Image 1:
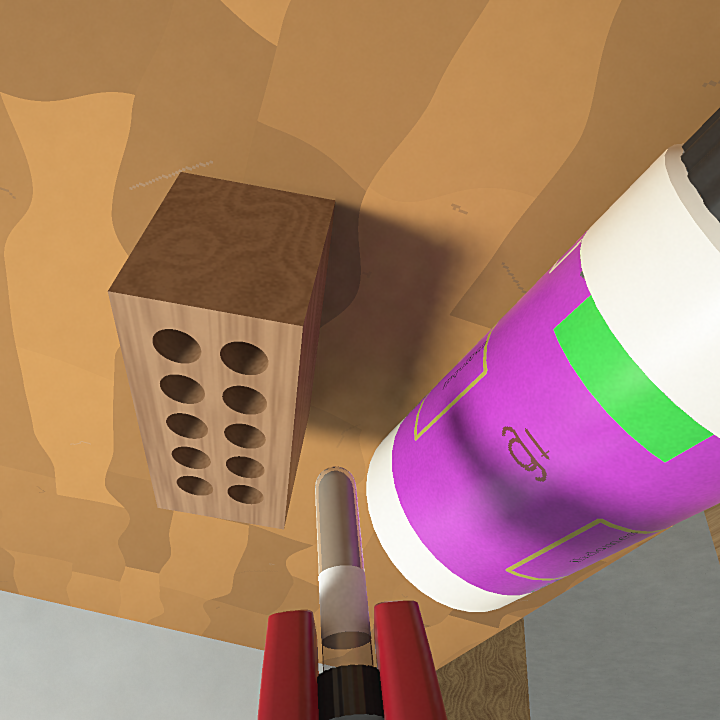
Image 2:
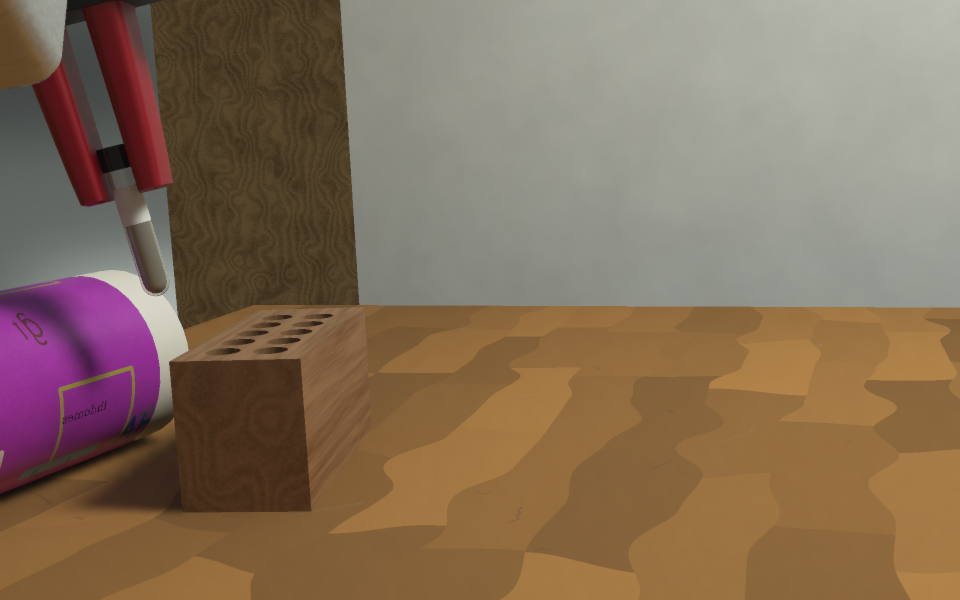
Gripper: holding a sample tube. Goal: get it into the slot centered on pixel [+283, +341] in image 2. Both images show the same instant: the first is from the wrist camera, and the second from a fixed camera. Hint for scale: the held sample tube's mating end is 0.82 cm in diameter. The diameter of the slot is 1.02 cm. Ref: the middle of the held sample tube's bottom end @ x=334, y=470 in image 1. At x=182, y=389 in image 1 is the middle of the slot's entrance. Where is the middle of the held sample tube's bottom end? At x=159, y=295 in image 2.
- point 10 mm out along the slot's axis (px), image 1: x=167, y=425
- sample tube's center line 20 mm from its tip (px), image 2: x=139, y=230
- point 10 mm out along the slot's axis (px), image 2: x=281, y=308
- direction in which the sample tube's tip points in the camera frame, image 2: [0.25, 0.95, 0.17]
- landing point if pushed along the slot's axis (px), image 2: x=163, y=345
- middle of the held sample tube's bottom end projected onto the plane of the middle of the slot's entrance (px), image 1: x=344, y=411
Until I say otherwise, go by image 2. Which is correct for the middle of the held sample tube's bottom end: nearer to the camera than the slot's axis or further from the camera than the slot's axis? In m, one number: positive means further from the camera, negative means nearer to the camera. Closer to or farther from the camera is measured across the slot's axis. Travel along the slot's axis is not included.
0.0099
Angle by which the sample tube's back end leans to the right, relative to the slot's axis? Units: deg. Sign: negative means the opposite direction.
-12
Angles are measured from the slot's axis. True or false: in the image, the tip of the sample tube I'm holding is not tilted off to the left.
True
